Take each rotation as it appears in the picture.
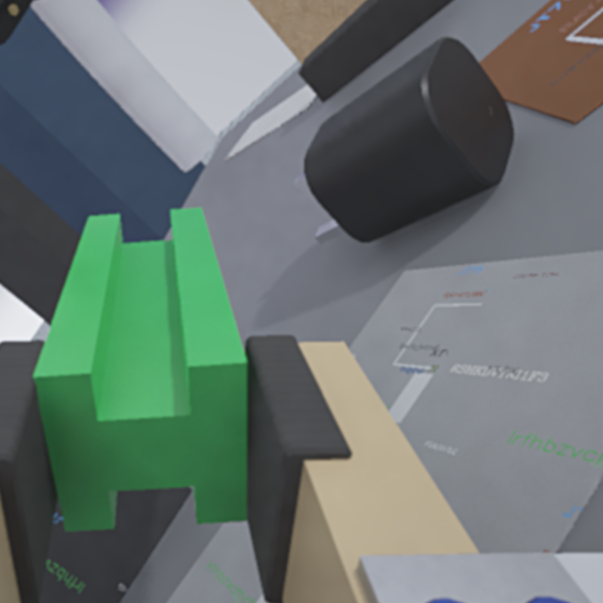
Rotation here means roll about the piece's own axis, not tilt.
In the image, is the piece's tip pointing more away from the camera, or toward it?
Away

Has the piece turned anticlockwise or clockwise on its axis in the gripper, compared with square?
Anticlockwise
